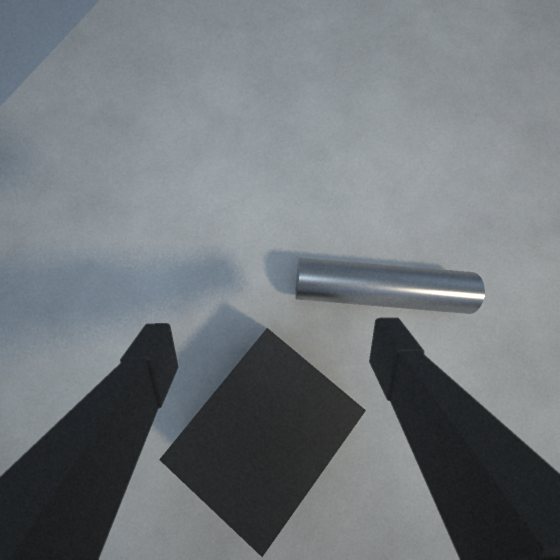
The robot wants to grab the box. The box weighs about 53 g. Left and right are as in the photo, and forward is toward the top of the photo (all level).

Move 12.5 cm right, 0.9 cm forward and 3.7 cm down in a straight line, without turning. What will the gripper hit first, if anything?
Nothing
